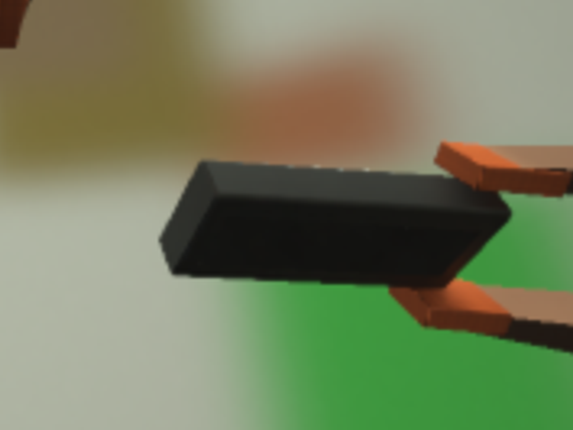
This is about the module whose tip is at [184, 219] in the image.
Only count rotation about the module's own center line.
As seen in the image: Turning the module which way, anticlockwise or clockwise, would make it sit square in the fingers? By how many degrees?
anticlockwise, 22.0°
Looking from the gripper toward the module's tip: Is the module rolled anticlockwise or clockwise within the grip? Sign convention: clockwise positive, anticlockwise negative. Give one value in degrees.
-22.0
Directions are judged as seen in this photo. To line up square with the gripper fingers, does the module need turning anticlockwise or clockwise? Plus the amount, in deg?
anticlockwise, 22.0°
